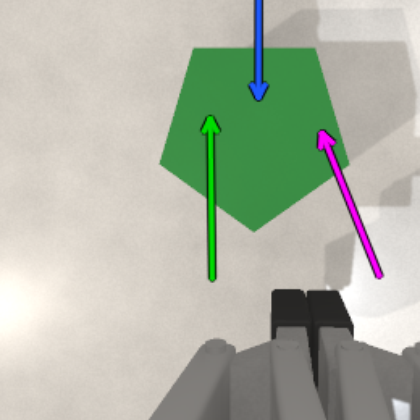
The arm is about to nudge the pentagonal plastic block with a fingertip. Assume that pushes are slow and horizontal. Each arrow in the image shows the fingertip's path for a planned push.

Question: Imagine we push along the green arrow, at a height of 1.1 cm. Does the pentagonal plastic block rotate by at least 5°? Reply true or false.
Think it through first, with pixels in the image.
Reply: The push goes from (212, 278) to (210, 118).
In the image, it goes mostly up.
The center of mass is at (256, 134).
The push's line passes left of the center of mass.
Pushing up, left of the center of mass, turns it clockwise.
Answer: true
